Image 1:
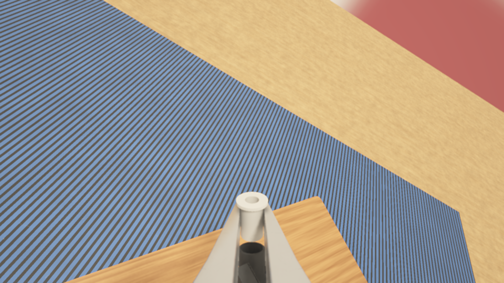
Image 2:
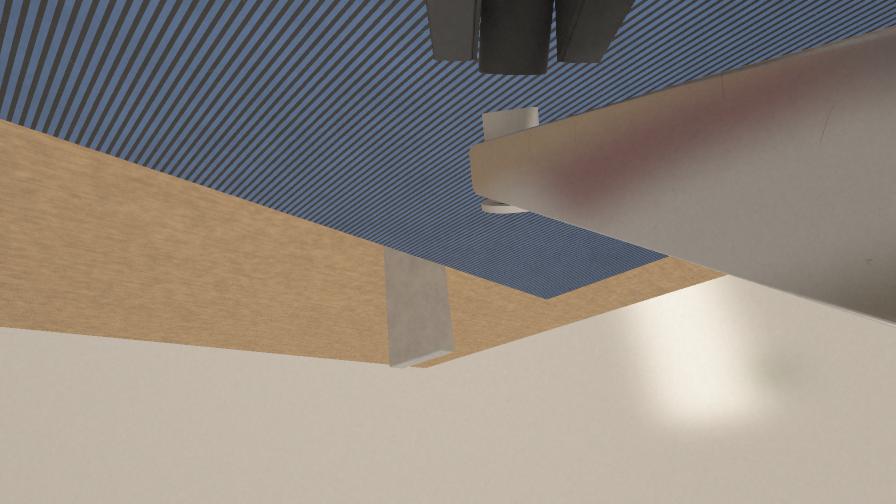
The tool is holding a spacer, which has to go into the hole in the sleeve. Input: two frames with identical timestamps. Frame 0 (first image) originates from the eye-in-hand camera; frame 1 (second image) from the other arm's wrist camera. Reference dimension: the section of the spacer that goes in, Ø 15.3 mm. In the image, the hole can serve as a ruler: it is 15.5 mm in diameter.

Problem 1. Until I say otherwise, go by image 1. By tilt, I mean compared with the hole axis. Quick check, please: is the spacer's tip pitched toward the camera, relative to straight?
No
